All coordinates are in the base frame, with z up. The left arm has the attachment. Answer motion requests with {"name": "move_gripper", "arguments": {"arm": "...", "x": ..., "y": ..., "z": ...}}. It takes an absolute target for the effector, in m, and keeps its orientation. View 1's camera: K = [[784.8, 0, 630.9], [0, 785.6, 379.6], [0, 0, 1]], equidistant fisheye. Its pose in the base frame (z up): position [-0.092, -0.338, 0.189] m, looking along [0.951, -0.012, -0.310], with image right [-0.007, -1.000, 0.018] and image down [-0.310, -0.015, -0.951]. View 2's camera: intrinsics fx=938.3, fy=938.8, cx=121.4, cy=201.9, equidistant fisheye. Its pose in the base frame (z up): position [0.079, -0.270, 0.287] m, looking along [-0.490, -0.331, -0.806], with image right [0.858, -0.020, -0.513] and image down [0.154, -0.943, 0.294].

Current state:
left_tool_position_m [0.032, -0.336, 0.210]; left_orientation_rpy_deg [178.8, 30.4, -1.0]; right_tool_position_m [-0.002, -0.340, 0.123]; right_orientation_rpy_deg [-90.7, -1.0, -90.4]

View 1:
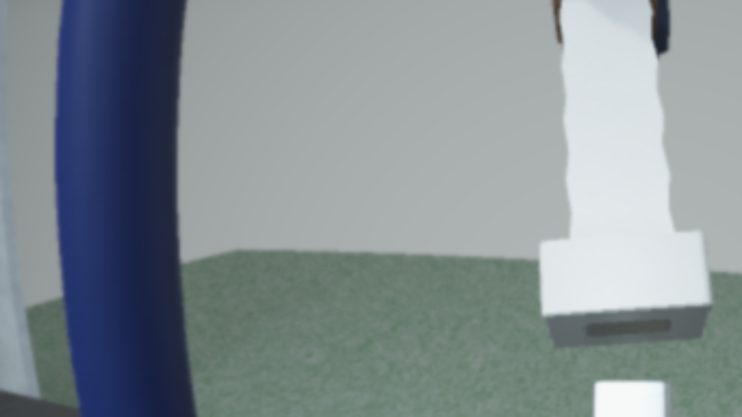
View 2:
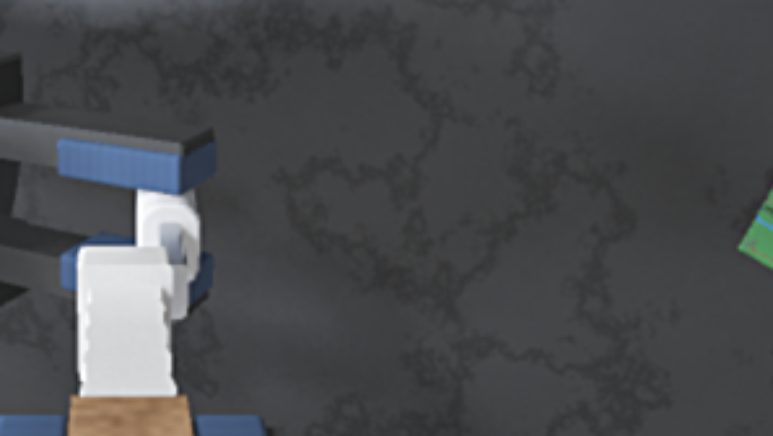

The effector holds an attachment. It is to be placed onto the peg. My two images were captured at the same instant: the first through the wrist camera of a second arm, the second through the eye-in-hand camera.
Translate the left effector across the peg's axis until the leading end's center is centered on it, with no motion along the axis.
{"name": "move_gripper", "arguments": {"arm": "left", "x": 0.039, "y": -0.337, "z": 0.206}}

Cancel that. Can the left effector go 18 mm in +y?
{"name": "move_gripper", "arguments": {"arm": "left", "x": 0.032, "y": -0.318, "z": 0.210}}
